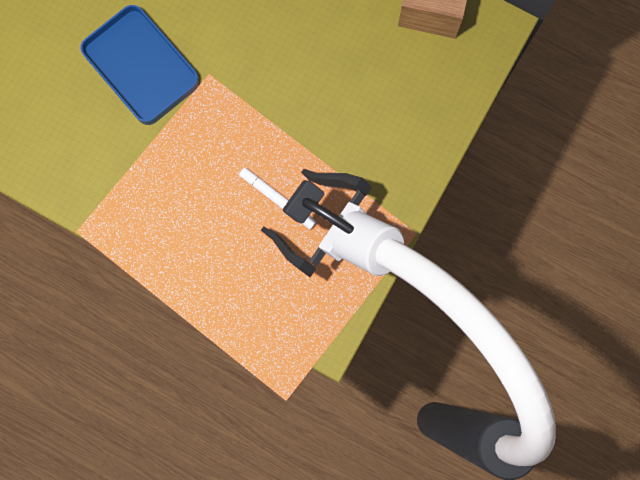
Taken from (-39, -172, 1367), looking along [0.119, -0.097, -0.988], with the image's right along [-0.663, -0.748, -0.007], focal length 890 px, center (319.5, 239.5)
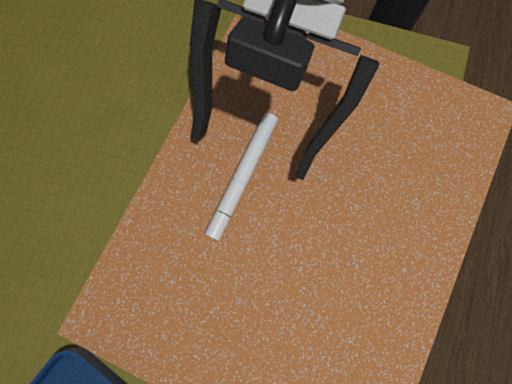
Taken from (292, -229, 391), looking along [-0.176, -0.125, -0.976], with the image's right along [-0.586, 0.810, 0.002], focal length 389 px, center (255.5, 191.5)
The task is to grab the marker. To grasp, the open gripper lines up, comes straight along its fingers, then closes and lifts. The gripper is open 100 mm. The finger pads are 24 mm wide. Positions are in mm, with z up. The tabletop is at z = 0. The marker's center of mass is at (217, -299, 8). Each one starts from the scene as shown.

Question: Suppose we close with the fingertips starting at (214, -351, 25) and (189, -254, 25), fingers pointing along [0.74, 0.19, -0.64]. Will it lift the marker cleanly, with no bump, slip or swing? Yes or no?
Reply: No

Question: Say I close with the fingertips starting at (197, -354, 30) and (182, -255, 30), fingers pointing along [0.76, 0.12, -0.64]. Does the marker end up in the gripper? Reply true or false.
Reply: false
